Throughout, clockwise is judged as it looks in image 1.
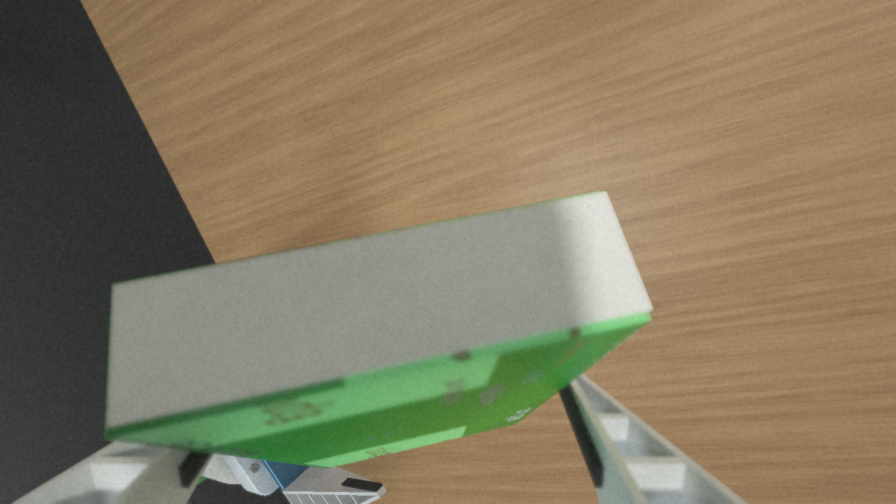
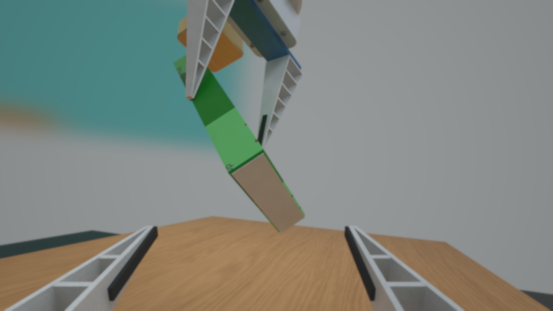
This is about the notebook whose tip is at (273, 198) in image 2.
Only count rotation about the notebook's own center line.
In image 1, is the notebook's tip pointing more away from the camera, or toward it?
away
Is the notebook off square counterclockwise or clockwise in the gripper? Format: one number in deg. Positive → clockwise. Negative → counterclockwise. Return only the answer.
-12
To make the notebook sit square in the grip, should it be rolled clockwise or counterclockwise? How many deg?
12° clockwise
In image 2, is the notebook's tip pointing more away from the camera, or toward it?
toward
